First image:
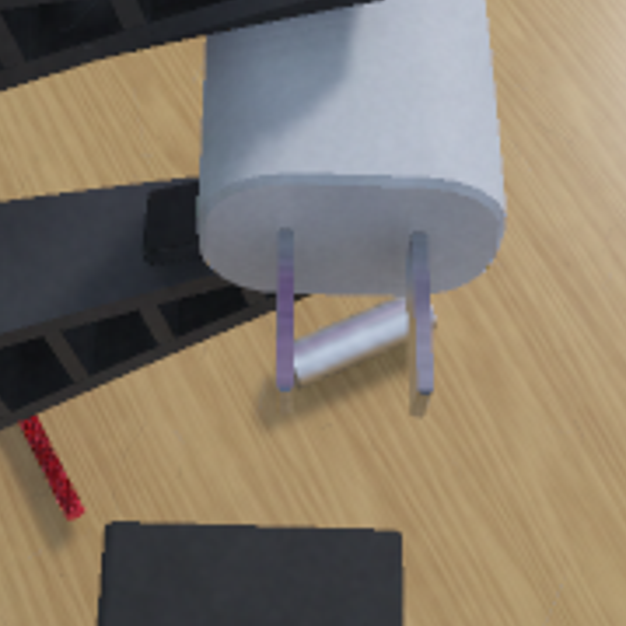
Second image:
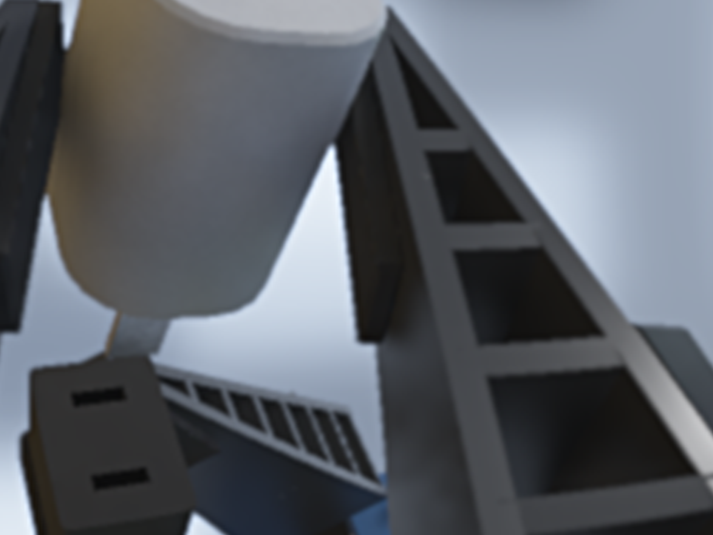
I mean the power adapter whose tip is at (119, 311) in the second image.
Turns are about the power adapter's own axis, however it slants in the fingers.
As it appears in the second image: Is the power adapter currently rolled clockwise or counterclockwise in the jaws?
Counterclockwise
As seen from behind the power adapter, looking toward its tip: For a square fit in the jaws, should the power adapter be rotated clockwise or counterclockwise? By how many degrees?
Clockwise, 16°
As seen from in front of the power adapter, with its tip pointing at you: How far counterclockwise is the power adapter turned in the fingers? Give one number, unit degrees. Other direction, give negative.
-16
